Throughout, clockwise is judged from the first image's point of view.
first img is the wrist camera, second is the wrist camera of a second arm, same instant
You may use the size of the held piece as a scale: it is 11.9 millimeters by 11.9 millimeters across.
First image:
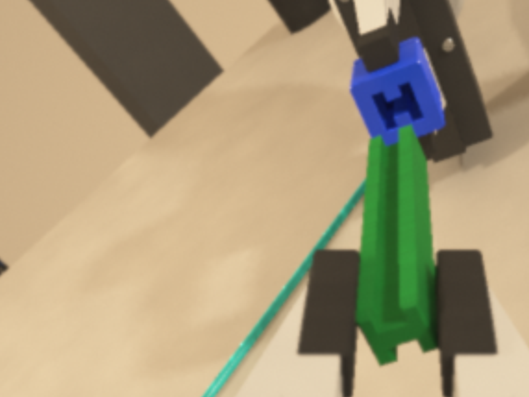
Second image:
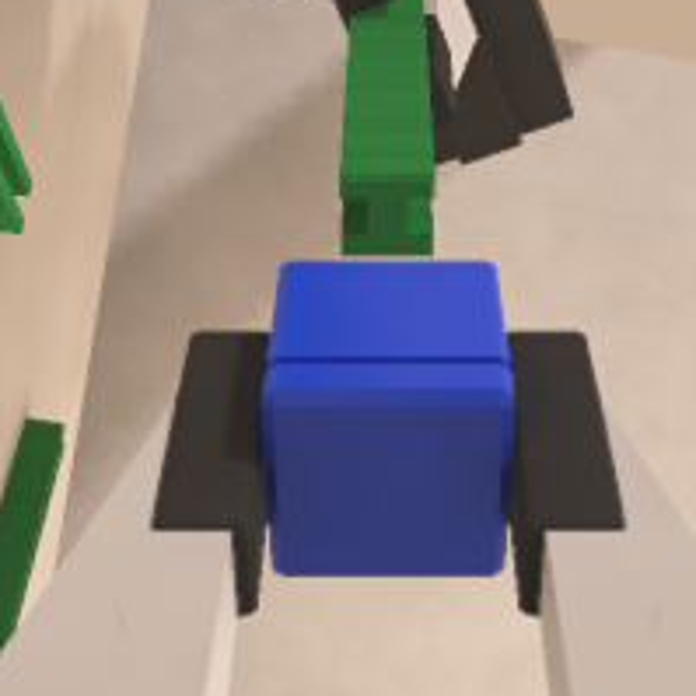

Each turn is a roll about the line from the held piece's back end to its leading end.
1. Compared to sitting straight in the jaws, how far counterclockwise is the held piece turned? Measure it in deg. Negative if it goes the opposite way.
22
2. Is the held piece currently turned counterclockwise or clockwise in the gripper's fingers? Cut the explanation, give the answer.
Counterclockwise
